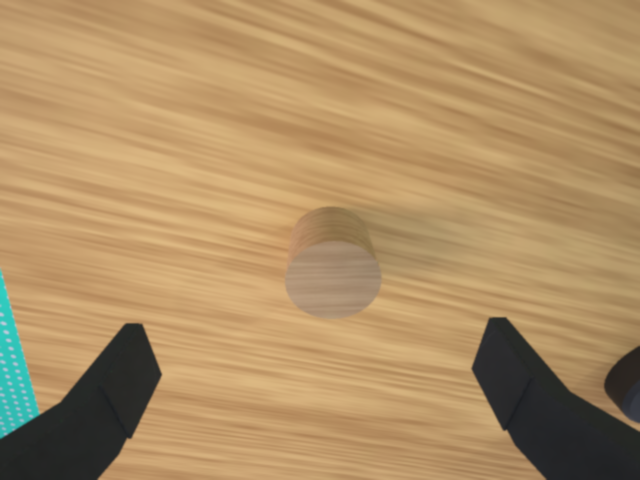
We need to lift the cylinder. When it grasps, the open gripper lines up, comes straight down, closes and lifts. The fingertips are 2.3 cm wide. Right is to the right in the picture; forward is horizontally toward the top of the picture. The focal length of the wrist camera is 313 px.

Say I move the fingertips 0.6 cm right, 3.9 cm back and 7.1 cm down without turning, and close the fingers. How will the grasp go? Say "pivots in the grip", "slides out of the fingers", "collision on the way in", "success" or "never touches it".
slides out of the fingers

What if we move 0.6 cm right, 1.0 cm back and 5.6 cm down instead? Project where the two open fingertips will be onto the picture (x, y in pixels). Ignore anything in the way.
[221, 272] and [433, 269]

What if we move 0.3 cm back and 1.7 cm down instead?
[176, 320] and [456, 315]

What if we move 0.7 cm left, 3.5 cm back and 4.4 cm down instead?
[198, 329] and [407, 325]

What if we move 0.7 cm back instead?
[158, 364] and [474, 358]

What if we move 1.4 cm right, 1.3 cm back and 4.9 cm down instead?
[237, 285] and [455, 281]

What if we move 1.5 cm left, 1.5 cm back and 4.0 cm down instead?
[167, 304] and [397, 300]

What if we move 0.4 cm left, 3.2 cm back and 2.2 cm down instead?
[186, 362] and [428, 357]
